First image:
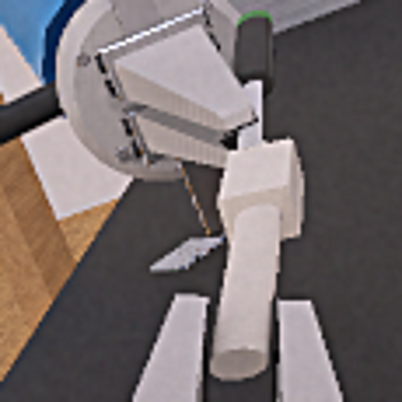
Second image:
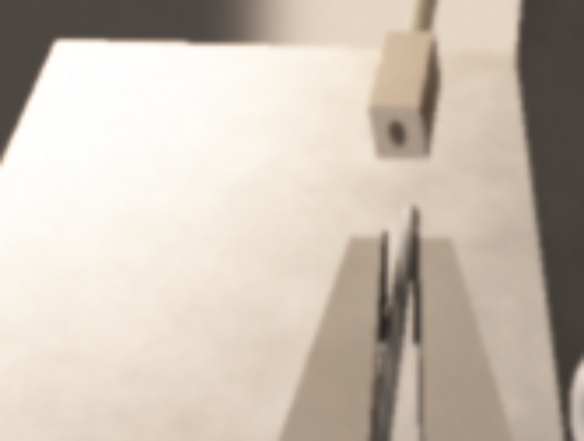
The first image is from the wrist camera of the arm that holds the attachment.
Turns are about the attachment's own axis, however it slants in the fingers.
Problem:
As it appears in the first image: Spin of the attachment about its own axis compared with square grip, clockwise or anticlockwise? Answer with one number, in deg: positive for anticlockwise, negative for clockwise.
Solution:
17
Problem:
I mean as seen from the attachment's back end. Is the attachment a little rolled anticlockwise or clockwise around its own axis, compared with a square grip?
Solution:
Anticlockwise
